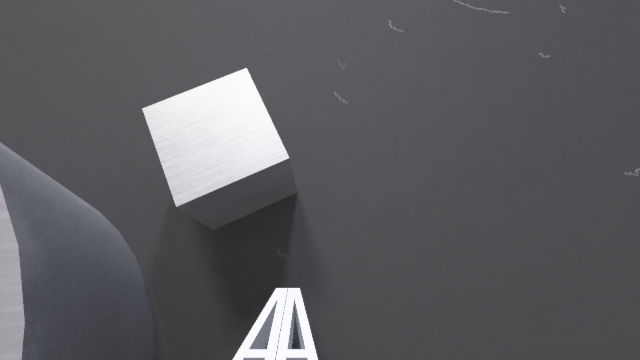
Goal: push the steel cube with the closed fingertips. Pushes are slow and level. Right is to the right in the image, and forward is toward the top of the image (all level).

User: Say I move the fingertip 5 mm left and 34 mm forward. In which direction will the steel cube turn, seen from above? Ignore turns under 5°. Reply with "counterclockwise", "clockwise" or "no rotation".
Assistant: counterclockwise

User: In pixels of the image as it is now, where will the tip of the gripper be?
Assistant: (276, 181)

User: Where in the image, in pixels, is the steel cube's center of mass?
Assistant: (228, 155)

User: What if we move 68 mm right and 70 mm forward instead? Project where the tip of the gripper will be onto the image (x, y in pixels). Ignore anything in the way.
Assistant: (490, 83)

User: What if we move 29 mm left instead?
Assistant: (188, 294)

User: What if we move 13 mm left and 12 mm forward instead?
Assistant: (245, 251)
